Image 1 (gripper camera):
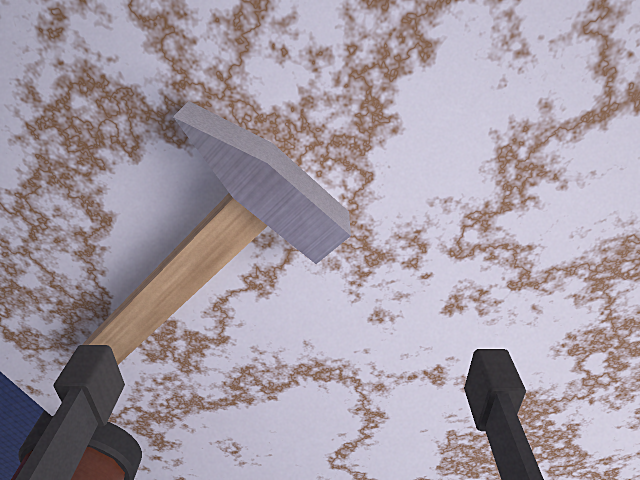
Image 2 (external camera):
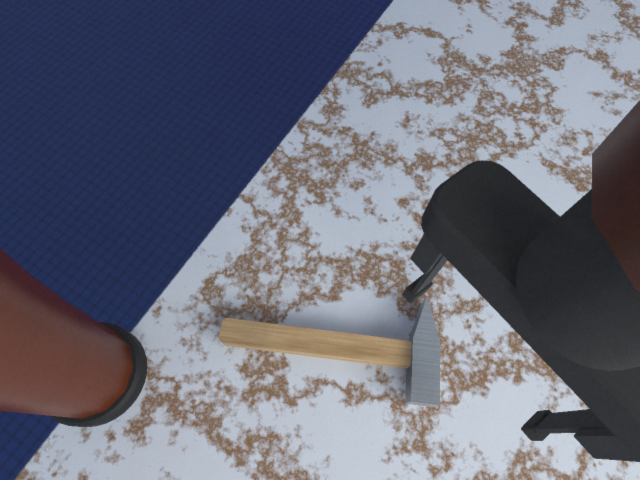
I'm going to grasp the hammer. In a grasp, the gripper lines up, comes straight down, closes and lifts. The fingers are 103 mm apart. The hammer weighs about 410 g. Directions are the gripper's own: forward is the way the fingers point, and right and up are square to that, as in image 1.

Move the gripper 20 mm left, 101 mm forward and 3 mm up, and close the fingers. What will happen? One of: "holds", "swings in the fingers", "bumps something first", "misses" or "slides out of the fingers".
holds

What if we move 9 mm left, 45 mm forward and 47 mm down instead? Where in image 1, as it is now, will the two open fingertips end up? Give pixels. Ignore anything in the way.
(166, 357) and (400, 359)

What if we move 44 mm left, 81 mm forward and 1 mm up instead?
(93, 223) and (321, 225)

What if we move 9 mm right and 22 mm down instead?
(164, 412) and (484, 416)

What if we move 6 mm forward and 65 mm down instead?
(167, 469) and (433, 473)

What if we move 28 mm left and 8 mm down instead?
(34, 382) and (369, 386)

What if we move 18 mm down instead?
(133, 404) and (457, 408)

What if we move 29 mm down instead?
(141, 425) and (452, 430)

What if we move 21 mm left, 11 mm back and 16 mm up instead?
(1, 357) and (406, 361)
